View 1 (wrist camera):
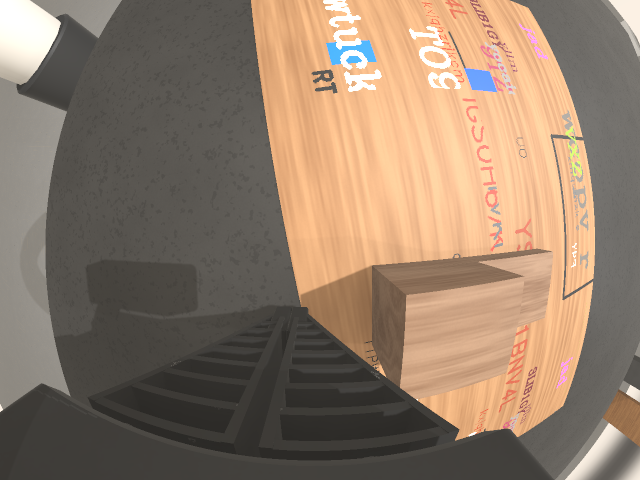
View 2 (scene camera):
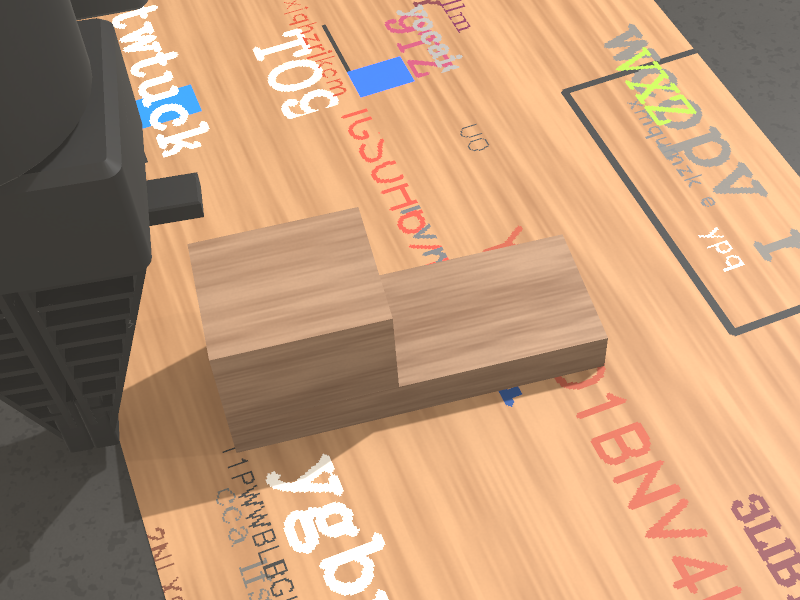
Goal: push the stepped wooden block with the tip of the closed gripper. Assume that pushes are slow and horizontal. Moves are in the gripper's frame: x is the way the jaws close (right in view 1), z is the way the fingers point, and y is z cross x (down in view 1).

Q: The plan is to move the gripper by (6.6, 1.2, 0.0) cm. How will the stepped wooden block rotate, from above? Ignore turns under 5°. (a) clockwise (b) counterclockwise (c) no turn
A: b

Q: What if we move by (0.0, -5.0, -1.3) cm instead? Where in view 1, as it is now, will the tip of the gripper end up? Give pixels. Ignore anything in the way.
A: (288, 219)
